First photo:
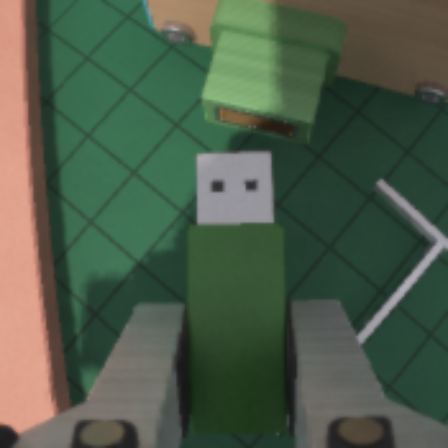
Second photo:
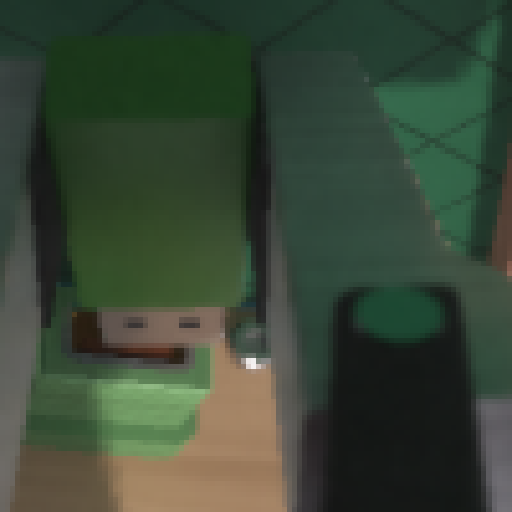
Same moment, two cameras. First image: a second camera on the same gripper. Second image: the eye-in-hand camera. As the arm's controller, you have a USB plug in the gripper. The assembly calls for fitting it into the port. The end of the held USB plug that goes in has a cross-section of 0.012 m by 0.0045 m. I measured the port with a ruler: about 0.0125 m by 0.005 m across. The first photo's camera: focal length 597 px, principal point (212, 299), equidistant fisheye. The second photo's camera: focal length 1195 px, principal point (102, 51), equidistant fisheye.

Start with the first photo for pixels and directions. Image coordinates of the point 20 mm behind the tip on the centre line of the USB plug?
(236, 278)

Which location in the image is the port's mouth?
(256, 122)

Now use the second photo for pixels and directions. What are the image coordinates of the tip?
(163, 325)

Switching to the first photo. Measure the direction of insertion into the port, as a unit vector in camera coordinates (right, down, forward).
[0.25, -0.96, 0.07]

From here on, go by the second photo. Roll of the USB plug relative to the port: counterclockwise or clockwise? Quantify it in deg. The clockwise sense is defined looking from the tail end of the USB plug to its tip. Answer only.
1° counterclockwise

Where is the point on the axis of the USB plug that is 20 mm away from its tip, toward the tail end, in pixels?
(158, 235)

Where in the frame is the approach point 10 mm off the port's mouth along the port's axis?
(151, 300)

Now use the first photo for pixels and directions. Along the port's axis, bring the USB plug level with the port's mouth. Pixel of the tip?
(244, 116)

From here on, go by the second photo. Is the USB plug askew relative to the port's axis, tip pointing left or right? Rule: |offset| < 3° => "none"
Right

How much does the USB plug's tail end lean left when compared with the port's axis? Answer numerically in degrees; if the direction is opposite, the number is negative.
16

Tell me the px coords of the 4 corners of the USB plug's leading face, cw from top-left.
(105, 306), (222, 304), (223, 345), (104, 346)

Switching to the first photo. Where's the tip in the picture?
(234, 156)

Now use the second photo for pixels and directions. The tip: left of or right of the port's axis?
Right

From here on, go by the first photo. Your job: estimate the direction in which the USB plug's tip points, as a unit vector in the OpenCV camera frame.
[-0.02, -1.00, 0.08]

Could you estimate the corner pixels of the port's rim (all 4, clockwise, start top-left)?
(219, 108), (293, 125), (291, 136), (220, 119)

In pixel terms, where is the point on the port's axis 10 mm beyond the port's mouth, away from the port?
(241, 176)

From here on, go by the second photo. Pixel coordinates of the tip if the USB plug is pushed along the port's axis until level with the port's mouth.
(146, 350)

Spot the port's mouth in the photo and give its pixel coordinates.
(129, 336)

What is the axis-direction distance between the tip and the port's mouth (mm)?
7

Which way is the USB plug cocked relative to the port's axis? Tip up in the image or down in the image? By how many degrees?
1° down

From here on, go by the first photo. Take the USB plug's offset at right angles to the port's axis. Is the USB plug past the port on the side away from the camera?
No

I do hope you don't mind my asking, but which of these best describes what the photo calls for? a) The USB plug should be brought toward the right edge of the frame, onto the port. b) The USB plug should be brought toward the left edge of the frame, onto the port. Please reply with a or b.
a

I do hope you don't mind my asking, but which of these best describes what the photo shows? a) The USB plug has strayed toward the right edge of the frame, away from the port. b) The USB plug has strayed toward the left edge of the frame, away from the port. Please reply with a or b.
b
